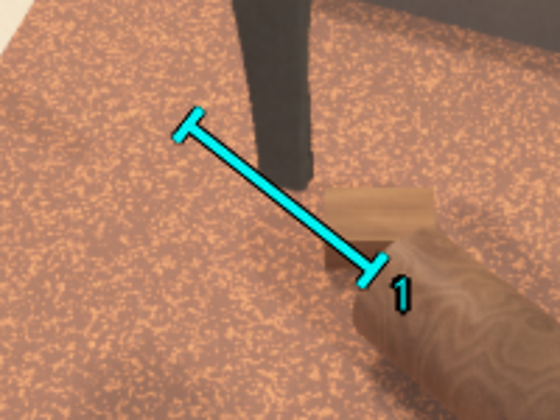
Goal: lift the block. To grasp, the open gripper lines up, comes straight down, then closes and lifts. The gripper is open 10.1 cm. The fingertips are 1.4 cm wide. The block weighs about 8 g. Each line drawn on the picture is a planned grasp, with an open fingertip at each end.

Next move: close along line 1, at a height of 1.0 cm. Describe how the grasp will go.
A finger catches its edge, and pushes it aside.
